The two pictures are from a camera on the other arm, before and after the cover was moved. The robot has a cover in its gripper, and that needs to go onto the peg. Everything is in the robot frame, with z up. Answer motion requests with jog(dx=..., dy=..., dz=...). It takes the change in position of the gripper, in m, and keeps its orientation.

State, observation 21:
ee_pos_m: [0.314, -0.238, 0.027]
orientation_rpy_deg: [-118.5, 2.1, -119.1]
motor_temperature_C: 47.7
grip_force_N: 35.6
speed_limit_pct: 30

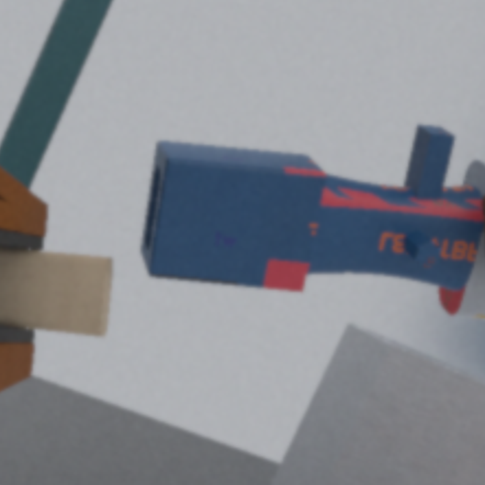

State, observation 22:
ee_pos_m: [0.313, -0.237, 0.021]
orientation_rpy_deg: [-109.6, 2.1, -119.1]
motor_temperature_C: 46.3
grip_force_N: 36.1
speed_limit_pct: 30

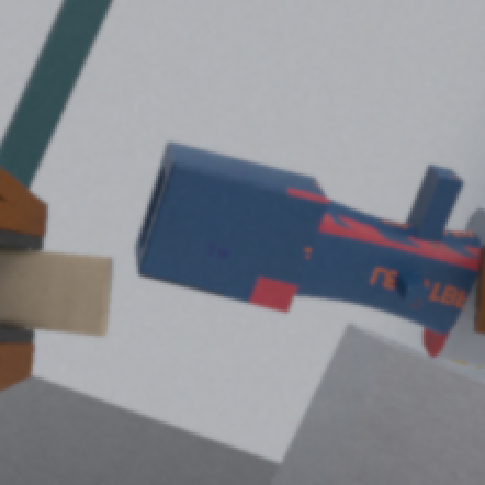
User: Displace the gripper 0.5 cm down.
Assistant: jog(dx=0.000, dy=0.000, dz=-0.005)
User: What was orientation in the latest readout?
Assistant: [-109.6, 2.1, -119.1]
